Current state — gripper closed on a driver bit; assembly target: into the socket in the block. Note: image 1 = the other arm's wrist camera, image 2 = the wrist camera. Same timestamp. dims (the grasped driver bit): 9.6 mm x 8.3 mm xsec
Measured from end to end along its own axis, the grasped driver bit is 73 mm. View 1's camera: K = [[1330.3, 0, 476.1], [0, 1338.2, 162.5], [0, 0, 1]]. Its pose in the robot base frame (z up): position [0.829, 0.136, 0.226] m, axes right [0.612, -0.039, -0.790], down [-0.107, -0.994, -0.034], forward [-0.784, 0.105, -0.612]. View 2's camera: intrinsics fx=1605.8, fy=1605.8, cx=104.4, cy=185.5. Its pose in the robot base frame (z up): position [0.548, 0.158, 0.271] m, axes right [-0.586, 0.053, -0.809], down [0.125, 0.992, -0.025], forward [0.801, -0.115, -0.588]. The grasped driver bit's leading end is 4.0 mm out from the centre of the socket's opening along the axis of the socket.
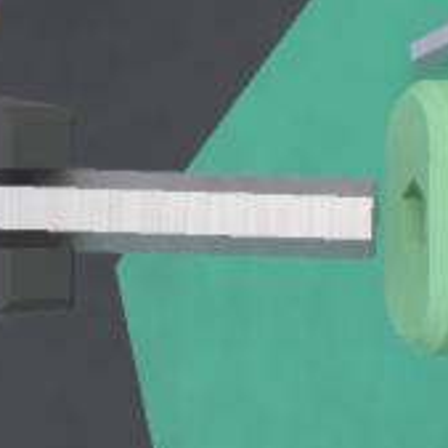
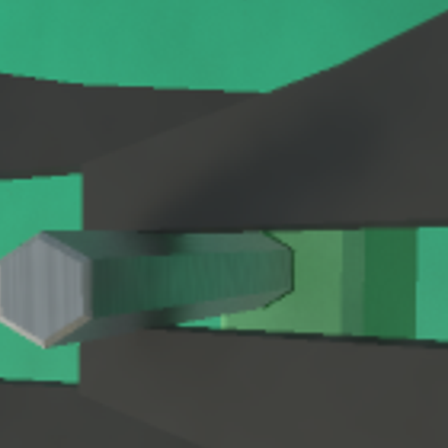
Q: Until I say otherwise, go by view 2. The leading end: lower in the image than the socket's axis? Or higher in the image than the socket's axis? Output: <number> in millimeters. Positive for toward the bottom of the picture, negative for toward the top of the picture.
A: 0.1

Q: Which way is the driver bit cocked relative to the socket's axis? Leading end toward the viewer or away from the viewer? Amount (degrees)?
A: Away, 18 degrees

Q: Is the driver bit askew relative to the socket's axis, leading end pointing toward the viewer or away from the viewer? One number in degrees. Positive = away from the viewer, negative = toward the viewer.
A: 18

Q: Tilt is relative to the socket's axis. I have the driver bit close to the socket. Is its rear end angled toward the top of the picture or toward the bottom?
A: Bottom

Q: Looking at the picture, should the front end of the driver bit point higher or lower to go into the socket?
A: lower

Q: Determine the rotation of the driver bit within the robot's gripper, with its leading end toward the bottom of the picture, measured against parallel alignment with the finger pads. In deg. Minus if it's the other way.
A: -2

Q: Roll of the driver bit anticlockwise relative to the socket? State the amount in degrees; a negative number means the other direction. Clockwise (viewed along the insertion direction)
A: 3
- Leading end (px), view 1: (376, 219)
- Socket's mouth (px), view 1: (413, 219)
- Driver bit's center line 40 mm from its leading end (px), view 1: (34, 209)
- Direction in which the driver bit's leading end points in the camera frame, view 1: [1.00, 0.03, 0.06]
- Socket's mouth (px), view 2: (265, 269)
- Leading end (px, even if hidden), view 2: (259, 269)
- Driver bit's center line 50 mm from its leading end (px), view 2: (129, 281)
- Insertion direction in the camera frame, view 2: [0.61, 0.05, 0.79]
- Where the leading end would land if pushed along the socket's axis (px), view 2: (276, 270)
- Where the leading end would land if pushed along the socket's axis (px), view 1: (408, 219)
